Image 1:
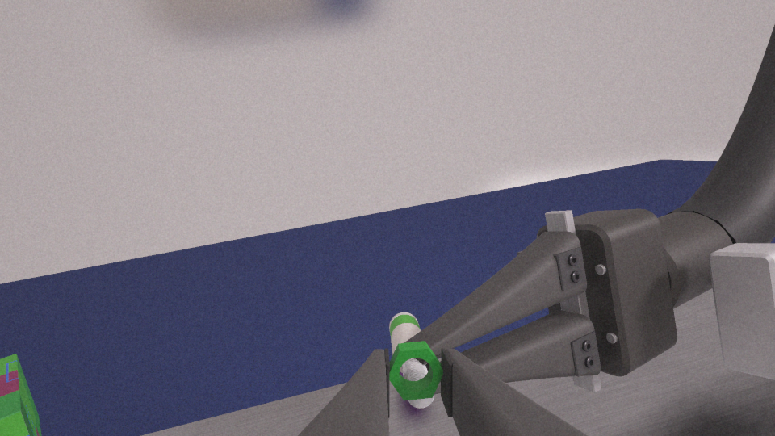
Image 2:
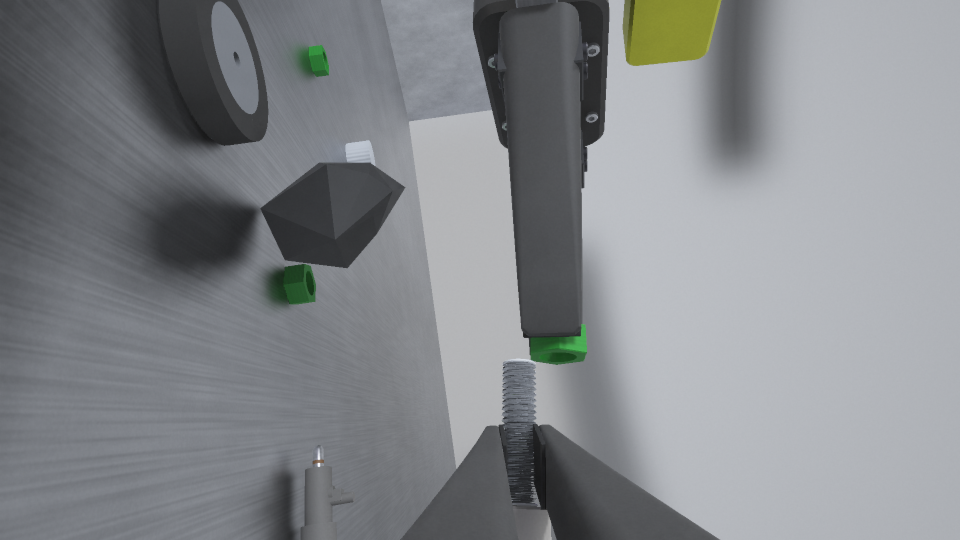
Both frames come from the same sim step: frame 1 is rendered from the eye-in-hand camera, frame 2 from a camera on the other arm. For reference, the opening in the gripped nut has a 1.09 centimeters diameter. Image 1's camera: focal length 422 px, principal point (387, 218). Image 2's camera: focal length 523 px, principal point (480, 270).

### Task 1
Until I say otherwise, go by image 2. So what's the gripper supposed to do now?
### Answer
Shift the gripped nut 11 mm left and 2 mm toward the camera. Then push it straight on.

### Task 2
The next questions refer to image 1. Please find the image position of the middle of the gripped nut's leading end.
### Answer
(413, 365)

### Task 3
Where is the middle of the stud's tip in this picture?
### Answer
(420, 394)

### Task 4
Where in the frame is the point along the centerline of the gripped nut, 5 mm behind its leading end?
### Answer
(414, 370)

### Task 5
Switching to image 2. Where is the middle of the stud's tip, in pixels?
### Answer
(519, 362)

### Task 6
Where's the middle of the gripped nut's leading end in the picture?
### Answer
(558, 357)

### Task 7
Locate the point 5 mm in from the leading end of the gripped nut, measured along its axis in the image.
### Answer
(557, 340)

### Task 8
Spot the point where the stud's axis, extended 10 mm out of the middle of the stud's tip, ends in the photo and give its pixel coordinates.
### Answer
(519, 330)

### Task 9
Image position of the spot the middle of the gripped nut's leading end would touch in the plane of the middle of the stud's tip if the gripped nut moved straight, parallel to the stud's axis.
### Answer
(558, 364)

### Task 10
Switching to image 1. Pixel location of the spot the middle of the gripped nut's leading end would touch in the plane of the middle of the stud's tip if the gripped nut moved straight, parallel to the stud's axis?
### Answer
(413, 362)
